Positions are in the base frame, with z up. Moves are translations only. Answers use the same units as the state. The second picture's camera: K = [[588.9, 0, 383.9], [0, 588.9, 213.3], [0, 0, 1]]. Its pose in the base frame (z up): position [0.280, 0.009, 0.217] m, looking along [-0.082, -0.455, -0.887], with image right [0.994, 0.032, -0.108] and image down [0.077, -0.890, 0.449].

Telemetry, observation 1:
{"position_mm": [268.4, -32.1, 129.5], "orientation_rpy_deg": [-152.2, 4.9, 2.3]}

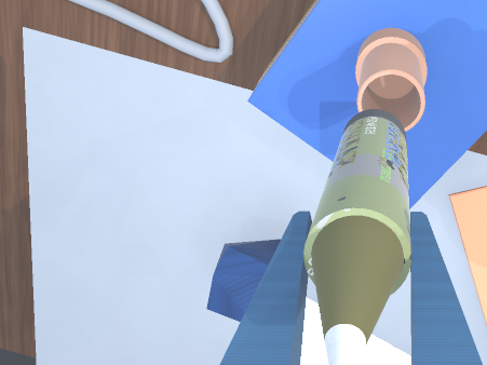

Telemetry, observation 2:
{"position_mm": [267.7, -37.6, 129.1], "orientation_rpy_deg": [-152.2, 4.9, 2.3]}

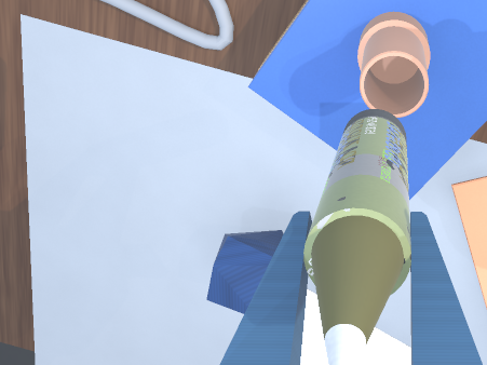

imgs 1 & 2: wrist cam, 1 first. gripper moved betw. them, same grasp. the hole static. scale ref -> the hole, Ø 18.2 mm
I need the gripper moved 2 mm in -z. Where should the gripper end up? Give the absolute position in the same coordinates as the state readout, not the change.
[267.7, -37.6, 127.1]

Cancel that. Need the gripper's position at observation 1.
[268.4, -32.1, 129.5]

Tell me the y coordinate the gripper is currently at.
-37.6 mm
